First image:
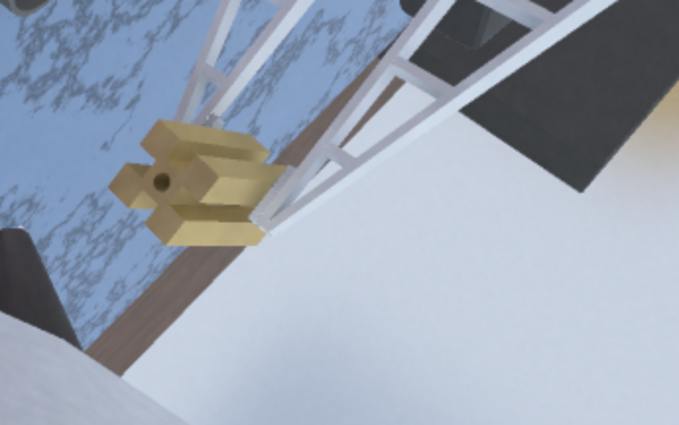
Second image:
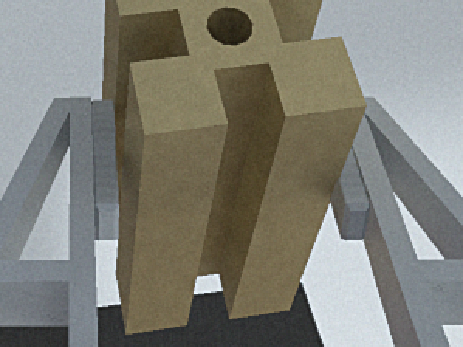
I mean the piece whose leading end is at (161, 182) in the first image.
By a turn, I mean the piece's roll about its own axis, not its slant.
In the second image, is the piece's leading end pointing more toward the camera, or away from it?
away
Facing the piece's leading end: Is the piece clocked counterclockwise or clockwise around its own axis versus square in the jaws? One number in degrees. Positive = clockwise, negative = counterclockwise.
+8
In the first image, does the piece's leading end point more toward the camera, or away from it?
toward
